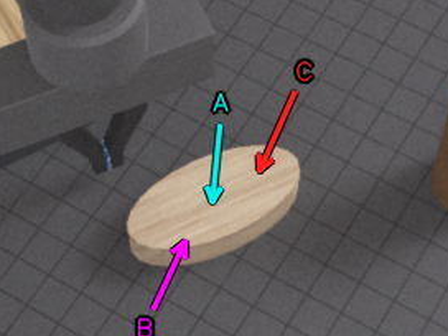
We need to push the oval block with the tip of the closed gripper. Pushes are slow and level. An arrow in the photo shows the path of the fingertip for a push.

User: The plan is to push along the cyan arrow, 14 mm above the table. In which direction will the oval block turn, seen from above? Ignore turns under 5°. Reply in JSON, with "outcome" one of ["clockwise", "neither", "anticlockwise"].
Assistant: {"outcome": "neither"}

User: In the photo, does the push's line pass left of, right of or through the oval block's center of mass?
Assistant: Through it

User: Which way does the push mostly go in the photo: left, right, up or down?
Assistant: down

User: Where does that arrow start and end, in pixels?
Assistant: From (219, 125) to (212, 201)
